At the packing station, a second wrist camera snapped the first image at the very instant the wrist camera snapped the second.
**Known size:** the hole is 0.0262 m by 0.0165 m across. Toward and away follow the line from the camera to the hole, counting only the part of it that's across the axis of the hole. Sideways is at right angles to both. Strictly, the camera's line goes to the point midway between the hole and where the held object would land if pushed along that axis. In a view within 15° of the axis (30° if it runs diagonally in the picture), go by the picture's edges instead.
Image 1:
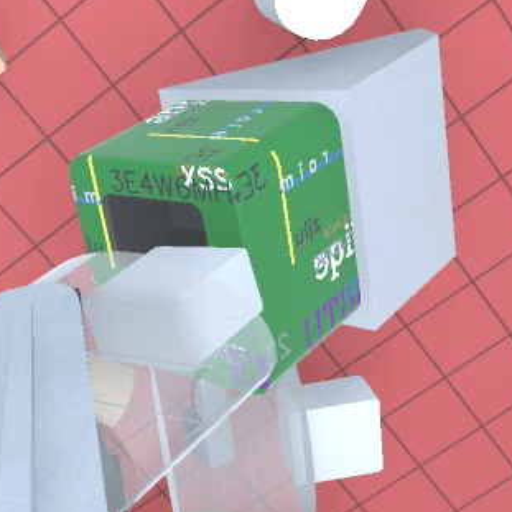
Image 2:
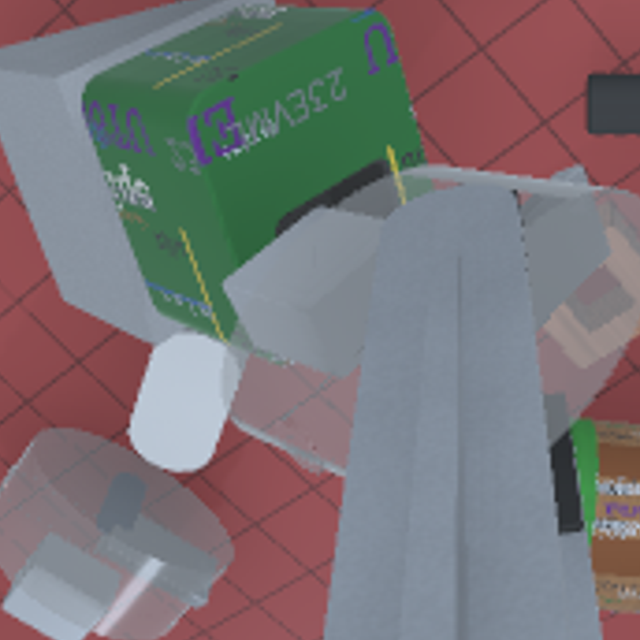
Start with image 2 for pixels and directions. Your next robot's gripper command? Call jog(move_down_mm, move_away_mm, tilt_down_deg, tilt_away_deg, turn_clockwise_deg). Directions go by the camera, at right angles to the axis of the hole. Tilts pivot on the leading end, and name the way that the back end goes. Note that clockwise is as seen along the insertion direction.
jog(-10.2, 16.3, 1, 1, 7)
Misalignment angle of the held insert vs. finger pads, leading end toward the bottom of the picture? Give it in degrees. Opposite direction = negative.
+2
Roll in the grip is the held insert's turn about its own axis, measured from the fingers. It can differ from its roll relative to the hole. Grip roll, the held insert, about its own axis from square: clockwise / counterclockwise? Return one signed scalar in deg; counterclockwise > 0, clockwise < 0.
+7
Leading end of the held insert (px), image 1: (209, 275)
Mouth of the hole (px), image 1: (155, 236)
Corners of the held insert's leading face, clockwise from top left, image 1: (159, 246), (245, 247), (263, 307), (177, 300)
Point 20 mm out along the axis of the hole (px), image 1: (93, 276)
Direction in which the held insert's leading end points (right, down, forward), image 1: [0.70, -0.43, 0.57]
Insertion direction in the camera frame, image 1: [0.71, -0.40, 0.58]
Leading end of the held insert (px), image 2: (284, 275)
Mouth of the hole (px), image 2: (344, 231)
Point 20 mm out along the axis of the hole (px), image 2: (420, 250)
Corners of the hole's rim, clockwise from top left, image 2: (277, 224), (384, 159), (406, 237), (304, 305)
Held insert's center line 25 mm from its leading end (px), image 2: (381, 302)
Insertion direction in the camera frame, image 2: [-0.70, -0.09, 0.70]
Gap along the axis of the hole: 6.9 mm
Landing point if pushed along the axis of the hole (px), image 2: (260, 267)
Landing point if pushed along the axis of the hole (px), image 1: (229, 261)
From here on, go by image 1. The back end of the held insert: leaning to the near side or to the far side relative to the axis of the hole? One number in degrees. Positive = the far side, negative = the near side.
+1
